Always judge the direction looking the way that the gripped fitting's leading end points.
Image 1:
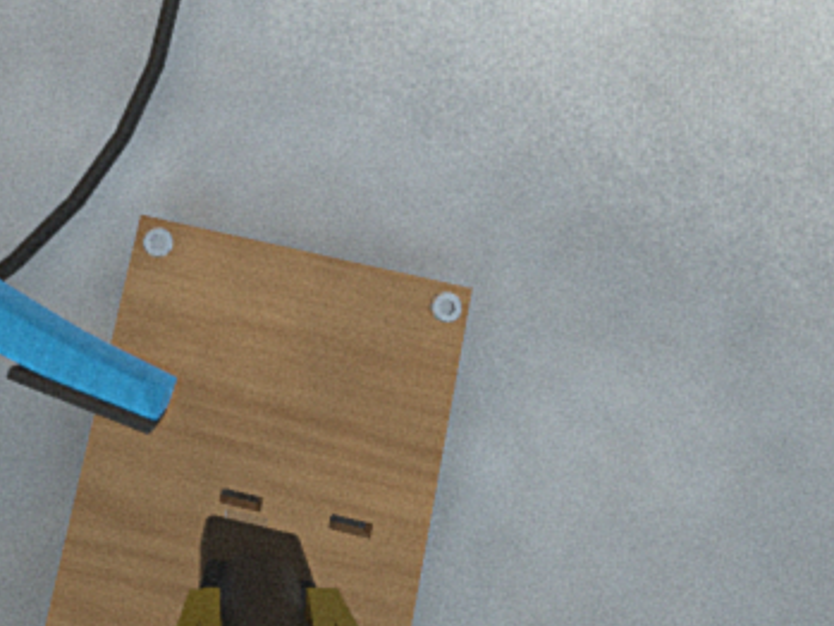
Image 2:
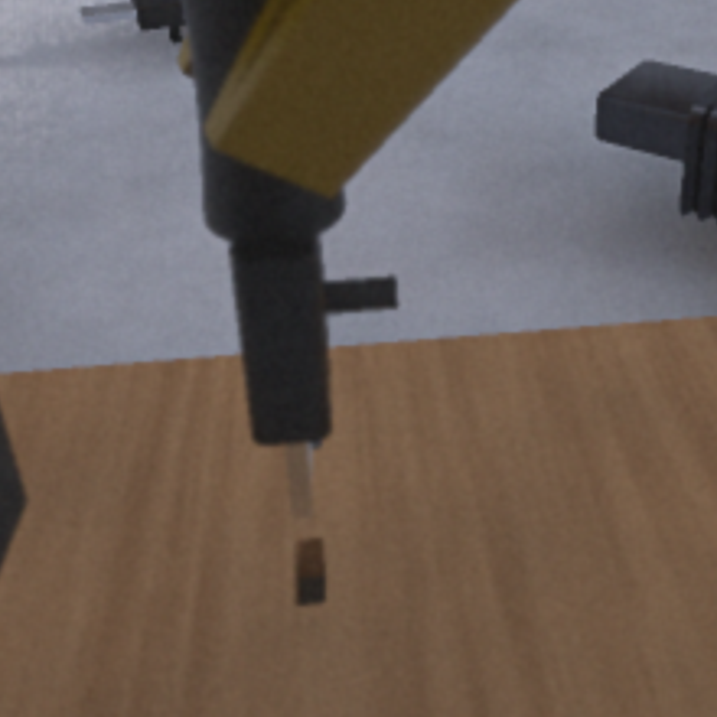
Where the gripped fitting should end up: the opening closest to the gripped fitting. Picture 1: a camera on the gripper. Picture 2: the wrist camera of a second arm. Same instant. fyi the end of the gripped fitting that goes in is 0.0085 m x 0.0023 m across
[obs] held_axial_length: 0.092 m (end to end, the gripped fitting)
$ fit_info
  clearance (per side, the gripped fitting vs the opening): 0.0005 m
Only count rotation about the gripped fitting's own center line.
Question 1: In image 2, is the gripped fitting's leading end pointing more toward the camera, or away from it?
away
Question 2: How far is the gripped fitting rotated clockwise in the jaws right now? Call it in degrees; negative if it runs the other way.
13.2
